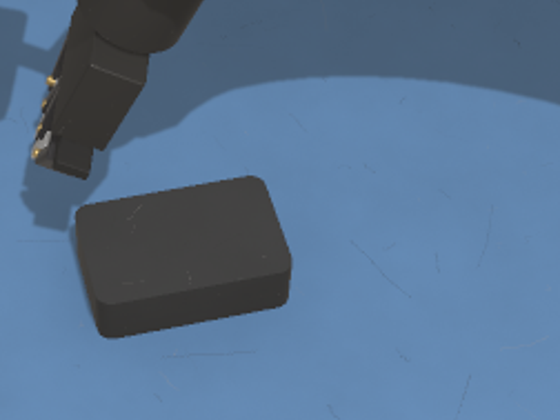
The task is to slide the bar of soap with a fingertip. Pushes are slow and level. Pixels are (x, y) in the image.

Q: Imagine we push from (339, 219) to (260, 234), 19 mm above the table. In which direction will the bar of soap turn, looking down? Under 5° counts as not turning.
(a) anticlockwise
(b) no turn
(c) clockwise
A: b
